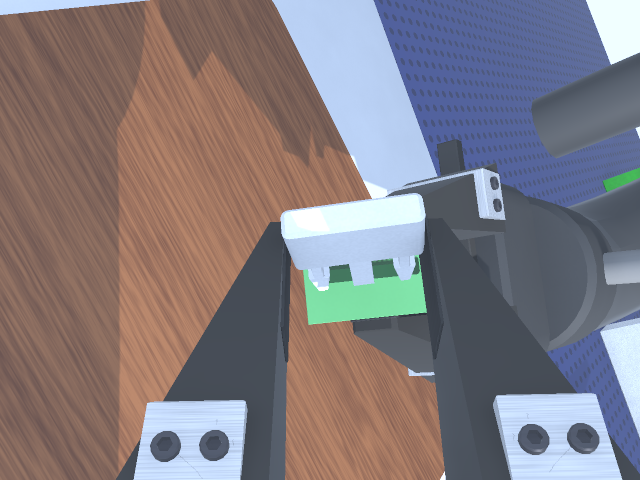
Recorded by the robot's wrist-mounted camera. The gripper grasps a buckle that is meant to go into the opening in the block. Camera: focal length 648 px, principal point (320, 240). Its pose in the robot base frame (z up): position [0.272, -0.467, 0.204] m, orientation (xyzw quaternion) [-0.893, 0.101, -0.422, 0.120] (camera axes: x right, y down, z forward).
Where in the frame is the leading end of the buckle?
(363, 277)

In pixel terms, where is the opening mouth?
(367, 270)

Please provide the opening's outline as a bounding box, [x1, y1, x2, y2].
[315, 255, 420, 284]

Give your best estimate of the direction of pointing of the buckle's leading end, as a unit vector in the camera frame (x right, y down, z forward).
[0.13, 0.43, 0.90]

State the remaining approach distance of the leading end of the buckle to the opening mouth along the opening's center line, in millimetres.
Hard to tell when looking along the axis: roughly 0 to 14 mm. A side view would settle it.

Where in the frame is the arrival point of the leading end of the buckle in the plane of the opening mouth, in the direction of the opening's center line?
(362, 278)

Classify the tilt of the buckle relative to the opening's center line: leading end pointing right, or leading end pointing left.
Right

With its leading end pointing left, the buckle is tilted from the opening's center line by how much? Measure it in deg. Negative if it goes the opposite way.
-6

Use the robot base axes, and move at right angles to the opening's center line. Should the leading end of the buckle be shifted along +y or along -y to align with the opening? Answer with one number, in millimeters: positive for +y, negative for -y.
1.9

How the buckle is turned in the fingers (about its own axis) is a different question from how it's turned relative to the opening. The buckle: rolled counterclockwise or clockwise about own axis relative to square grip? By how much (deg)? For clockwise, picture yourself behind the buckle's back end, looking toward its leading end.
4° counterclockwise

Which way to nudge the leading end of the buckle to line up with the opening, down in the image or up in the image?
Up

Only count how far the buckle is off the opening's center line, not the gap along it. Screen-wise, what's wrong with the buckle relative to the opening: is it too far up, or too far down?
It's too far down on the screen.

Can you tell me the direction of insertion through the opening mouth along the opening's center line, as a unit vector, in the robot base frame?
[0.77, 0.00, -0.64]

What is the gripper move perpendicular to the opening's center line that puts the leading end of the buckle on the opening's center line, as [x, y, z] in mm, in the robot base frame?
[1.3, 1.9, 1.5]

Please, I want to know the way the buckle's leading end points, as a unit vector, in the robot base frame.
[0.74, -0.33, -0.58]

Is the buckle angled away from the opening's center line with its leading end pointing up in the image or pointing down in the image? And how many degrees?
18° down
